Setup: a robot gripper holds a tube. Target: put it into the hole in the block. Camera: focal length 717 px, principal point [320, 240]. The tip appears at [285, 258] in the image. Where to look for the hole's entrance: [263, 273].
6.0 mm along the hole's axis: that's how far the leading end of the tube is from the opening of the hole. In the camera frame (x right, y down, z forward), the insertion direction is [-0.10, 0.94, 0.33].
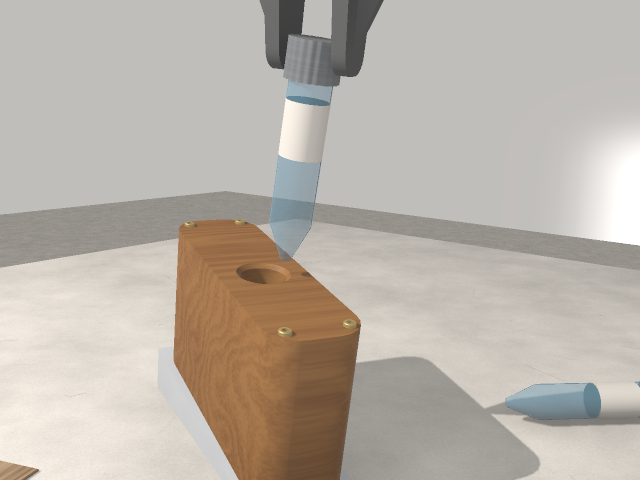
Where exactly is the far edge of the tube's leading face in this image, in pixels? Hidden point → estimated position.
[285, 256]
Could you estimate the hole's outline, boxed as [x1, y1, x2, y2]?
[240, 264, 286, 282]
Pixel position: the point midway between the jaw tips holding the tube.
[313, 72]
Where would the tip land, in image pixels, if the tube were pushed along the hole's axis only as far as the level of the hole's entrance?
[283, 275]
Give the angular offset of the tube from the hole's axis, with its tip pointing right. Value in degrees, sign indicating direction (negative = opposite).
-3
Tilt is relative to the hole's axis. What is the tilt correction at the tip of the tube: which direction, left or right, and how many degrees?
Right, 3°
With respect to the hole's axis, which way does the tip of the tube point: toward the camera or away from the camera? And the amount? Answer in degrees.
Away, 1°
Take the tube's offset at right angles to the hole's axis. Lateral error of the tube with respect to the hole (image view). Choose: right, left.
Right
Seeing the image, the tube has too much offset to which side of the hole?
The right
